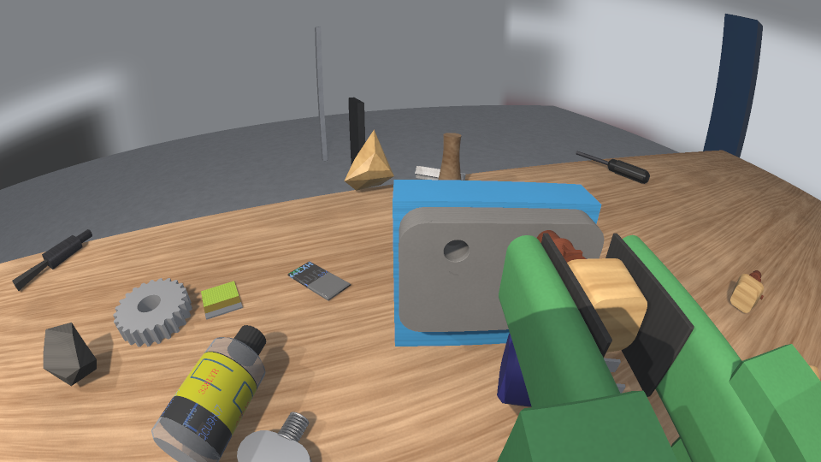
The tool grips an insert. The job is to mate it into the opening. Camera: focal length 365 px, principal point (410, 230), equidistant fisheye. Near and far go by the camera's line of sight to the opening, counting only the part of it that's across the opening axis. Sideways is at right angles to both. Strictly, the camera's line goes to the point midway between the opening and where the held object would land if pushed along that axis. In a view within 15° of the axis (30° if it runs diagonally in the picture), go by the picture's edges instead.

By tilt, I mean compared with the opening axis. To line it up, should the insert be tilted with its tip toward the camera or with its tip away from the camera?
Tilt it 6° with its tip toward the camera.

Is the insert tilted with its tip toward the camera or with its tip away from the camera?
It's tilted 6° with its tip away from the camera.

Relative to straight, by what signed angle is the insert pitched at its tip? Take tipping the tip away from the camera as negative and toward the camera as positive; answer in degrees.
-6°

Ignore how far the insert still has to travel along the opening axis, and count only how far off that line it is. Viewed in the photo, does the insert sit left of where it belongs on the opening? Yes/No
No

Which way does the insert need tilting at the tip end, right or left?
Right

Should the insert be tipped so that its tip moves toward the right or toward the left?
Its tip should move toward the right.
